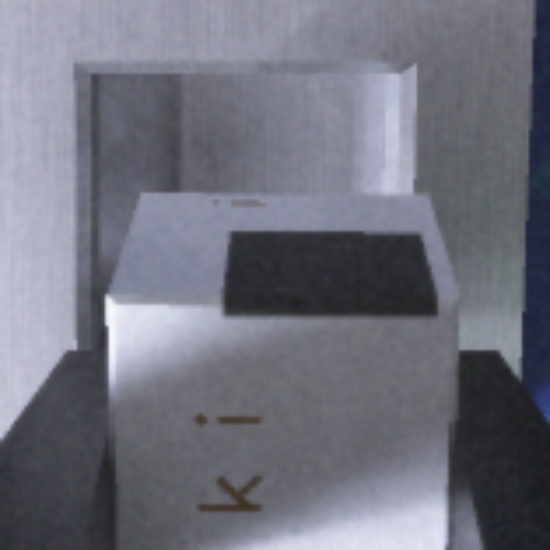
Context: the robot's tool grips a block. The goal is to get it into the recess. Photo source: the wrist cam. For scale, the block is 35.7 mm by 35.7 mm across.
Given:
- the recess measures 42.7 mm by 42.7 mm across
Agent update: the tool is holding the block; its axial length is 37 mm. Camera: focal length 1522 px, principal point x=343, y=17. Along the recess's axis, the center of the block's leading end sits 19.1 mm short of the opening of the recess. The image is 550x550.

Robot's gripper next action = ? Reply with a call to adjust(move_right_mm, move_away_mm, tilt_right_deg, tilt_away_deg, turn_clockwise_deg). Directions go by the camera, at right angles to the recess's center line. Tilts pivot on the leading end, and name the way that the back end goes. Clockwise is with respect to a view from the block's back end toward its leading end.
adjust(-3.6, -8.0, 3, -1, 0)
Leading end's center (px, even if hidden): x=284, y=327
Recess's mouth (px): x=245, y=227
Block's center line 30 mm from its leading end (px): x=283, y=431
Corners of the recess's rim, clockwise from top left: x=89, y=75, x=402, y=76, x=395, y=372, x=90, y=376
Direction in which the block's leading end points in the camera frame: [-0.03, -0.17, 0.98]
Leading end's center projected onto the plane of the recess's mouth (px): x=277, y=279
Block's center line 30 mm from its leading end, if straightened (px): x=297, y=425
